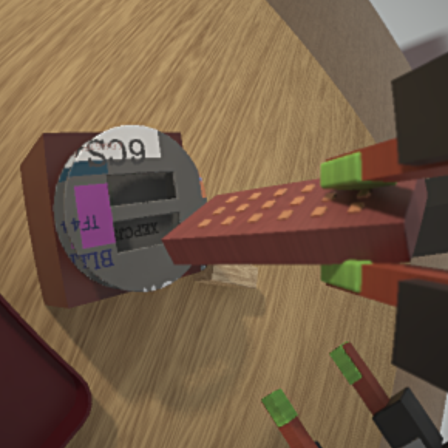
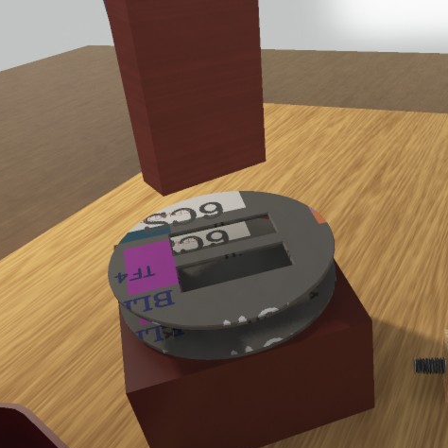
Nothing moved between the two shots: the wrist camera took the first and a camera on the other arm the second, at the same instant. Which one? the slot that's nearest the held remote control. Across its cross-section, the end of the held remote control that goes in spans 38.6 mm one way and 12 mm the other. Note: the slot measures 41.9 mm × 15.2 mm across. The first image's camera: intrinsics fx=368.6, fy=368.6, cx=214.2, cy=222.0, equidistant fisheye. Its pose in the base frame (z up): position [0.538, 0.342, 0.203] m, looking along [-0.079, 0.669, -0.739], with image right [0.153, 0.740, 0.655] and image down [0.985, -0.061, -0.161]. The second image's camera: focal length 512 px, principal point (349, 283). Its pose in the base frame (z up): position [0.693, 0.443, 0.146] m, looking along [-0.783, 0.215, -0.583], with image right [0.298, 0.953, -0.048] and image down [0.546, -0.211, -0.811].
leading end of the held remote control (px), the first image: (195, 227)
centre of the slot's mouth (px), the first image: (150, 231)
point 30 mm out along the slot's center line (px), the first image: (185, 228)
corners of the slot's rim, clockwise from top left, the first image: (113, 222), (179, 212), (183, 239), (118, 252)
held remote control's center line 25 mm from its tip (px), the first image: (240, 223)
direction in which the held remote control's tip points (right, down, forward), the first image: [-0.73, 0.07, 0.68]
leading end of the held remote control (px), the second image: (207, 171)
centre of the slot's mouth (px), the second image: (235, 265)
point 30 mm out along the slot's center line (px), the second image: (221, 197)
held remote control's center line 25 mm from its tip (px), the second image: (198, 95)
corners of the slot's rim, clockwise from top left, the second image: (176, 267), (282, 242), (293, 263), (182, 291)
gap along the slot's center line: 0.0405 m
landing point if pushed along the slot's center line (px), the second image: (228, 267)
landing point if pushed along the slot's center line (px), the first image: (146, 232)
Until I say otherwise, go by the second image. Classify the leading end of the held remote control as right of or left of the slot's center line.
left
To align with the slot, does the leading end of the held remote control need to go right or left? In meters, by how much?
0.0026 m right
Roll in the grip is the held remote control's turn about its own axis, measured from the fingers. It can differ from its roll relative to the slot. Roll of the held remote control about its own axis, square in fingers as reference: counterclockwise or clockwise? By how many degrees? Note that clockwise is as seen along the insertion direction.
30° counterclockwise
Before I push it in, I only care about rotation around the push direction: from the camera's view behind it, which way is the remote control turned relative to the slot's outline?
Counterclockwise
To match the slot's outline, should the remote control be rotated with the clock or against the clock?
with
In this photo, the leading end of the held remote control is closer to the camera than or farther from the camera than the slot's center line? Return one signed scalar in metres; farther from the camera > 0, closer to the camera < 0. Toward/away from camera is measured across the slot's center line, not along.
-0.0002
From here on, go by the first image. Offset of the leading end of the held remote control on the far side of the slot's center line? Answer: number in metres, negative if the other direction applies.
-0.0026
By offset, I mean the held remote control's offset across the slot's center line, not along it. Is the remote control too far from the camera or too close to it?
Too close to the camera, by 2.6 mm.
